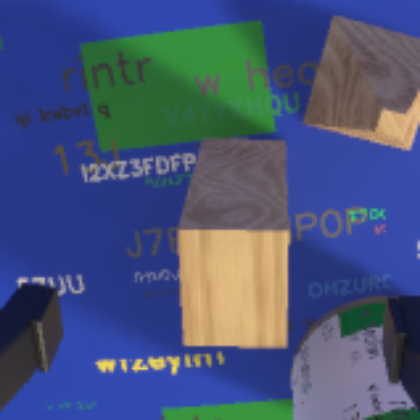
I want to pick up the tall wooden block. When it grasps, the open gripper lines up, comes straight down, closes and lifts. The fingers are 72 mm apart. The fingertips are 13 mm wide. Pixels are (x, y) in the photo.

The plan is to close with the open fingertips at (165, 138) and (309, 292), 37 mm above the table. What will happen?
It's held firmly, and lifts cleanly.
